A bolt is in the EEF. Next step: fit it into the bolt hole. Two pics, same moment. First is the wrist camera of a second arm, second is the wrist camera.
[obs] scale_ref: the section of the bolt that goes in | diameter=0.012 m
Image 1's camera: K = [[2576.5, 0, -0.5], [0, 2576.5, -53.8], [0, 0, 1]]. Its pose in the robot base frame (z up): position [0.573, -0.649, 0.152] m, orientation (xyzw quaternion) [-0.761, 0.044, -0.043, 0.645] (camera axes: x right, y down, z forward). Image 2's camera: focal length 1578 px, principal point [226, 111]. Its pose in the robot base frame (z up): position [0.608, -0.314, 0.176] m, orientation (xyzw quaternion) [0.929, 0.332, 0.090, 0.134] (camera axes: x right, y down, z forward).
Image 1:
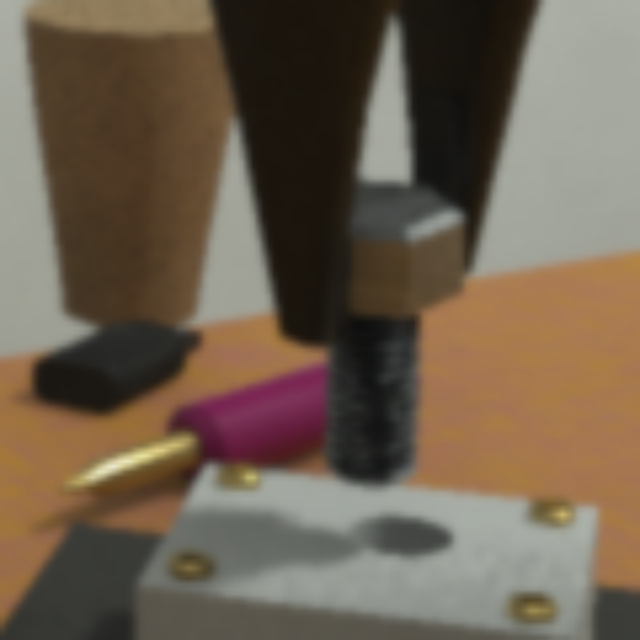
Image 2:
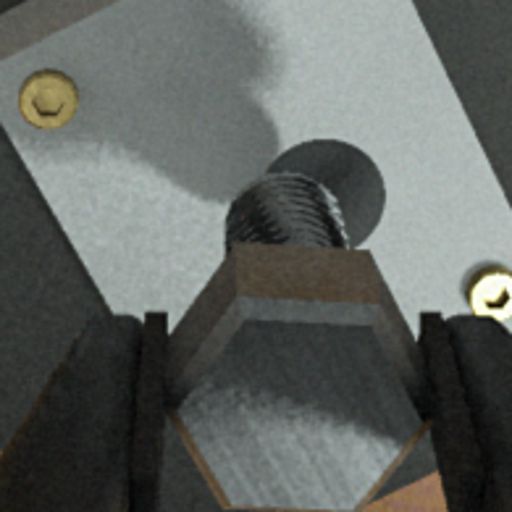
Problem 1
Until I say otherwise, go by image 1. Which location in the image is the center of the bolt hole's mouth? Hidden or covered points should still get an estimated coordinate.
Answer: [400, 535]
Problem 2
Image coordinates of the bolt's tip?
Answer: [370, 468]
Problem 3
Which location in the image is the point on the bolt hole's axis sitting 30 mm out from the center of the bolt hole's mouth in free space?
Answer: [408, 309]
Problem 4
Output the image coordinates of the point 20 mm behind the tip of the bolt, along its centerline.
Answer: [374, 319]
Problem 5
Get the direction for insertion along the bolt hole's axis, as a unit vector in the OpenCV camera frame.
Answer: [-0.01, 0.99, 0.16]
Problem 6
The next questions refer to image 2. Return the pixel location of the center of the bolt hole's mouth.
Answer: [321, 199]
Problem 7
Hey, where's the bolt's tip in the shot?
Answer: [284, 225]
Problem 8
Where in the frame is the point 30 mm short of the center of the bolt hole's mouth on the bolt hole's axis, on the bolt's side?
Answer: [369, 326]
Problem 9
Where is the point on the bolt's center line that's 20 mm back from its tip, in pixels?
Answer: [292, 322]
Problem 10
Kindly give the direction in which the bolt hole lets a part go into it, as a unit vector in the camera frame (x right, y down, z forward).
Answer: [-0.08, -0.31, 0.95]
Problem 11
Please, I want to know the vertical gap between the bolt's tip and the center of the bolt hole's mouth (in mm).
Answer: 10.1
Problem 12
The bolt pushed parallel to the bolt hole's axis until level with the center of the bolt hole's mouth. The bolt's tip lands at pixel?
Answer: [273, 189]
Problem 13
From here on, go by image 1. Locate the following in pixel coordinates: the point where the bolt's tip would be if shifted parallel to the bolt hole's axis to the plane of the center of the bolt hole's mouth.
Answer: [368, 543]
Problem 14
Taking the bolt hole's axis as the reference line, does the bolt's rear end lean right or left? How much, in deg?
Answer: 1° left
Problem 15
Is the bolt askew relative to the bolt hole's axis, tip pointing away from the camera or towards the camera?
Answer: Away
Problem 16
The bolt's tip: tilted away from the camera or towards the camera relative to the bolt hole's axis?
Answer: Away
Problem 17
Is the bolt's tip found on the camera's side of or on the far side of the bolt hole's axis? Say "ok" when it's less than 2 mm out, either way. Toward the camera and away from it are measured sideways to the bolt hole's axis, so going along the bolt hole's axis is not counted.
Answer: Camera's side
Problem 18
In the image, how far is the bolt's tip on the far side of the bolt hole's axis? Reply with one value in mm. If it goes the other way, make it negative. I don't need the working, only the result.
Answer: -3.5
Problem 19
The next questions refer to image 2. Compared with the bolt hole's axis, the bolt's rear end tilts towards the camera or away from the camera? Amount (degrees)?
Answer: 1° away
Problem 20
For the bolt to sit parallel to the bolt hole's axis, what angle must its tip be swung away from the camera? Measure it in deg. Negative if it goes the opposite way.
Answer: +1
